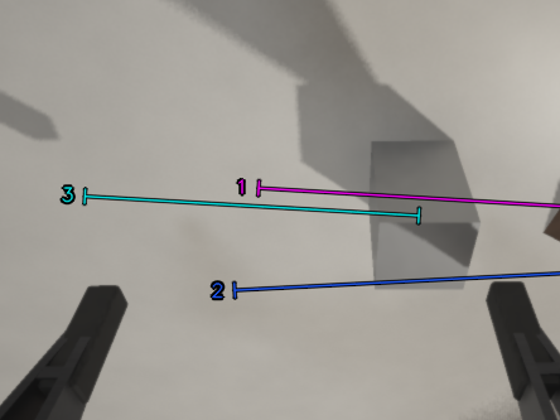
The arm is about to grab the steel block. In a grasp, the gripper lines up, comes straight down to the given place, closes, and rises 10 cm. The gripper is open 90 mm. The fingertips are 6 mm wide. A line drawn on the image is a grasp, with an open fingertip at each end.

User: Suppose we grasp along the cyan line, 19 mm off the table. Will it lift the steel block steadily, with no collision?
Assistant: No.
